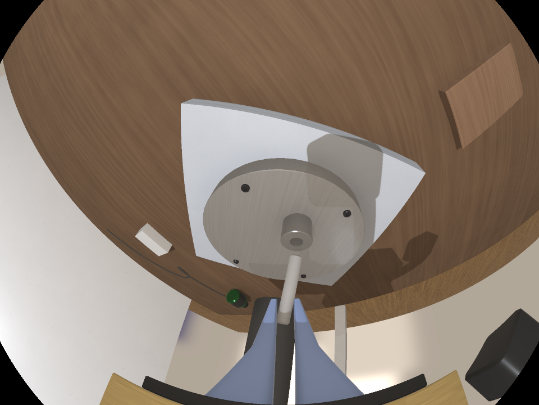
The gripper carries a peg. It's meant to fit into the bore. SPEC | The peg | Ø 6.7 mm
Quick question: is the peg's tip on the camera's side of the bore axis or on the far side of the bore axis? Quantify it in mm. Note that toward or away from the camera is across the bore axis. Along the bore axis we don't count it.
3 mm to the far side
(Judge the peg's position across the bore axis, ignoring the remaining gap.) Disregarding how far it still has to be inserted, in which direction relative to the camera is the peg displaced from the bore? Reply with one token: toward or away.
away
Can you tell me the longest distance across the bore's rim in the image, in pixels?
14
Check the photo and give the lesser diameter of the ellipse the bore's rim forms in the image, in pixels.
8
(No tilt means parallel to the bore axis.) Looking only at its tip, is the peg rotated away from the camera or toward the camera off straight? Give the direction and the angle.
Toward the camera, 16°
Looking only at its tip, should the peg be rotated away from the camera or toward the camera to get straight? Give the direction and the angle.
Away from the camera, 16°
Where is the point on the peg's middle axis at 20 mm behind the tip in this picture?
[289, 291]
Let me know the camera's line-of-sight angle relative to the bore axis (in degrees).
52
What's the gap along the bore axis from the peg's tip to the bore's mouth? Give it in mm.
8 mm
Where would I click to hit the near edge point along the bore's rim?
[296, 237]
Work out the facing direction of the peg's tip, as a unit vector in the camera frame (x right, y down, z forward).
[0.22, -0.82, 0.53]
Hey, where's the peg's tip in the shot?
[296, 255]
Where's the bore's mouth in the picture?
[296, 242]
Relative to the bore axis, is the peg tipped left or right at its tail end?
Left
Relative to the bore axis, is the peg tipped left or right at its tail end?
Left
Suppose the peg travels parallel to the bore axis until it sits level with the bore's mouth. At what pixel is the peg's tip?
[296, 245]
